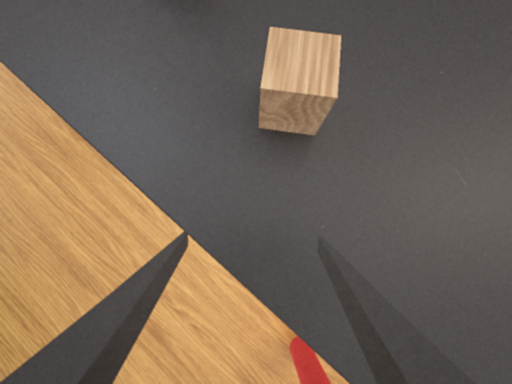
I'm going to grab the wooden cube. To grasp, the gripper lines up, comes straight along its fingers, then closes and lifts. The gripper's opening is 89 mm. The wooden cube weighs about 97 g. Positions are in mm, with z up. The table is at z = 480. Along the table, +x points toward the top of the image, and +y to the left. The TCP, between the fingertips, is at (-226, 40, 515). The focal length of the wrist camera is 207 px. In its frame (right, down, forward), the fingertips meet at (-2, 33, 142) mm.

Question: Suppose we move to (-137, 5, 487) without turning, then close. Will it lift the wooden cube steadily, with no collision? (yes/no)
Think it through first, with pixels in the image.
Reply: Open fingertips: (242, 138) and (339, 142)
Their height above the table: 7 mm
Way in: clear.
Between the pads: nothing. They close 6 mm to the side of it.
Answer: no

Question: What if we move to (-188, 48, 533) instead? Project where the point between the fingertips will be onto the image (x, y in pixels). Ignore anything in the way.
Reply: (240, 178)

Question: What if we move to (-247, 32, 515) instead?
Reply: (263, 272)
